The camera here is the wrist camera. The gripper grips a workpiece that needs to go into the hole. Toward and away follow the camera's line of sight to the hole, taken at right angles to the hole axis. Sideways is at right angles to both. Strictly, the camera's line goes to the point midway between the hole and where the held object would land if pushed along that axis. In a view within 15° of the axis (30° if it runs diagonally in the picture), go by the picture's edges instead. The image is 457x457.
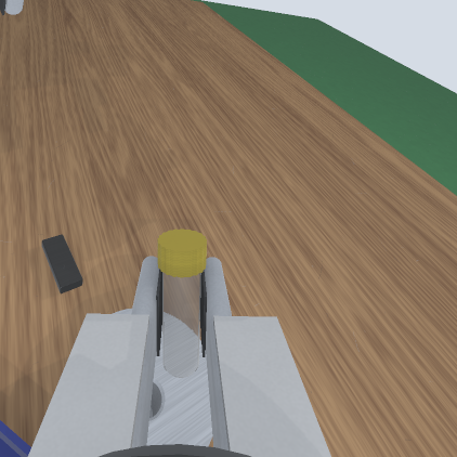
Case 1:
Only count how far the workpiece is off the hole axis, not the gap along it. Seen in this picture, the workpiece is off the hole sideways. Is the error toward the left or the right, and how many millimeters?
Toward the right, 6 mm
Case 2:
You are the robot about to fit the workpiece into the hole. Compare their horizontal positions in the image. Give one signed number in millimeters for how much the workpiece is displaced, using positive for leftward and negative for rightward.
-6 mm
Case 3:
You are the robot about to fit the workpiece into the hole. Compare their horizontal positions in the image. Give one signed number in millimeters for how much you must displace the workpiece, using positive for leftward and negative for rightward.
+6 mm
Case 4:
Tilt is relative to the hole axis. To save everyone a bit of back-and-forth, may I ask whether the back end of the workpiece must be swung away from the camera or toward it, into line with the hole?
Toward
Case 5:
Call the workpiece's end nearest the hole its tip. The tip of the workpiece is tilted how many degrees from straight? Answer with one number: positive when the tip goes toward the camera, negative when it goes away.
+17°
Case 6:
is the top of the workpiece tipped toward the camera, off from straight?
no
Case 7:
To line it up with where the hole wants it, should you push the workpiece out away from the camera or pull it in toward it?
Pull in
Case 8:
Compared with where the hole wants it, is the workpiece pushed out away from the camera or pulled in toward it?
Pushed out
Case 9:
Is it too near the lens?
No
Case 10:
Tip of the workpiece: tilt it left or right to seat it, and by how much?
Left by 21°
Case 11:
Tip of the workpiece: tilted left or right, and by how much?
Right by 21°
